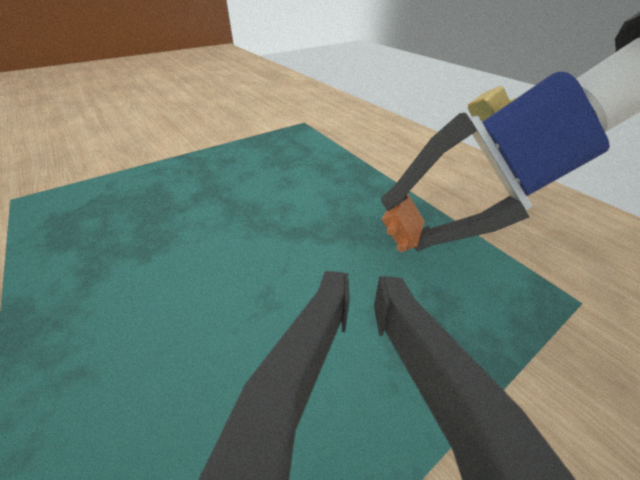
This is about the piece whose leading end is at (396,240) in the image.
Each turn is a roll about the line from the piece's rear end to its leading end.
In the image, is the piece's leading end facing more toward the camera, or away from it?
Toward
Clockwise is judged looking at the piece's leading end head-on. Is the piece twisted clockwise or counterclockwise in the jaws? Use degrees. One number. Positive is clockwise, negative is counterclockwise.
4
